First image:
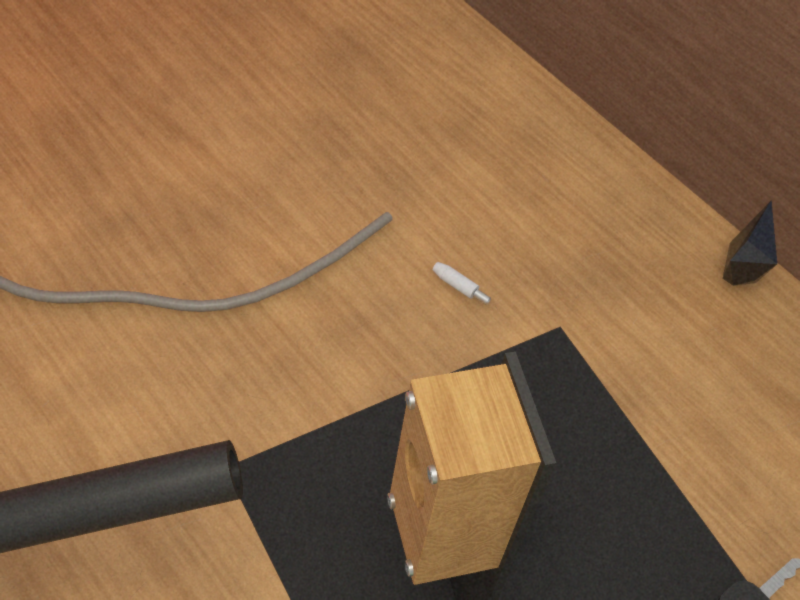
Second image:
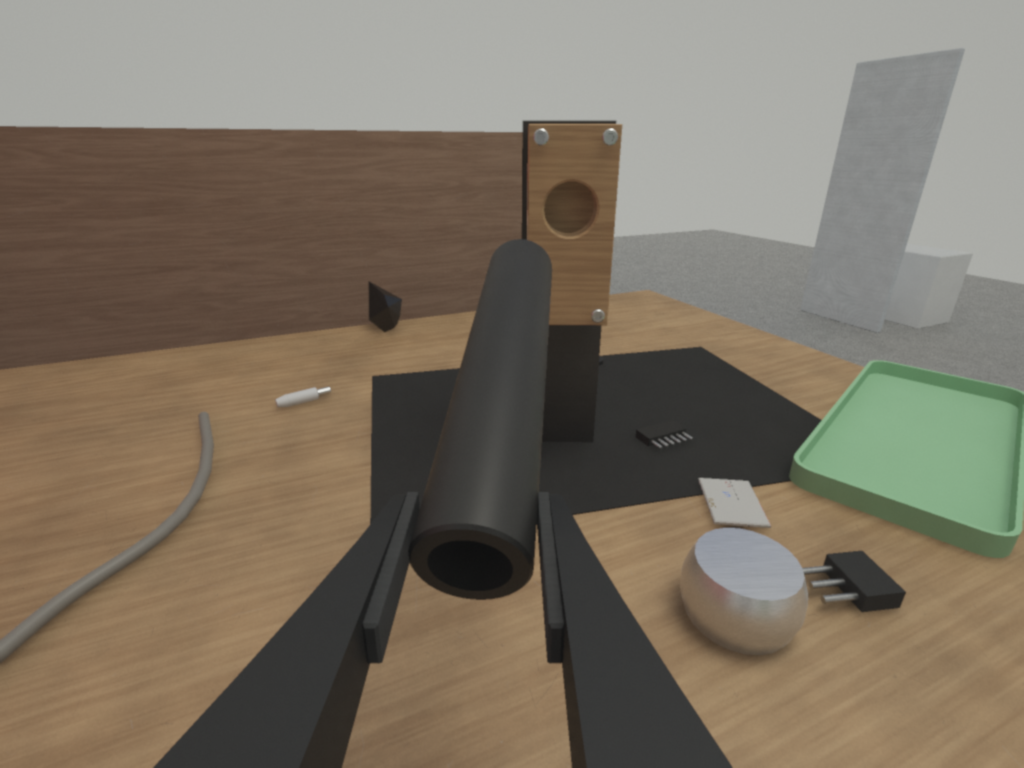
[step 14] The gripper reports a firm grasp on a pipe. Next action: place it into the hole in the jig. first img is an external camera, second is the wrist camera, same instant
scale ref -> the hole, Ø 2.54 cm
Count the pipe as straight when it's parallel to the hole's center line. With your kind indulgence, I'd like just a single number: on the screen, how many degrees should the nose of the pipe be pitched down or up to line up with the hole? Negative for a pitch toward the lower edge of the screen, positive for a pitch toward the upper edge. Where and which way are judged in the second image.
-13°
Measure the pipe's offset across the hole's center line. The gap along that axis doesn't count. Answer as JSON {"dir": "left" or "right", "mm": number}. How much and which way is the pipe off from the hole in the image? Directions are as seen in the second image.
{"dir": "left", "mm": 23.6}
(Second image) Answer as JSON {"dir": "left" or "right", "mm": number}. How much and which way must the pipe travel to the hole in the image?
{"dir": "right", "mm": 23.6}
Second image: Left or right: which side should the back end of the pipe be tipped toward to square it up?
Right
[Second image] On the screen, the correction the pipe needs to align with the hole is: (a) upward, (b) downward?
(a) upward
